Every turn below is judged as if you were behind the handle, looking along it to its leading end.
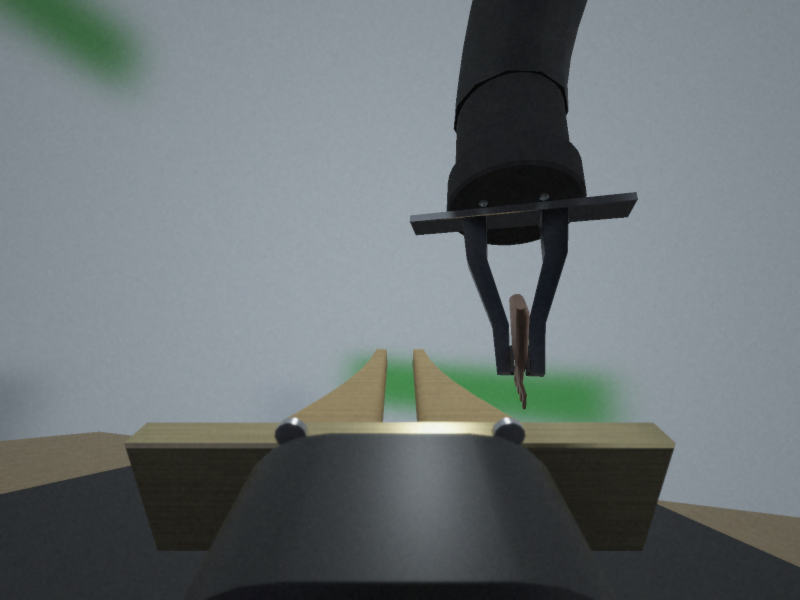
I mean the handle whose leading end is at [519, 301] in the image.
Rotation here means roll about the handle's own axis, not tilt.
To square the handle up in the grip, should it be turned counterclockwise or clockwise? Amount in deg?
Counterclockwise, 15 degrees
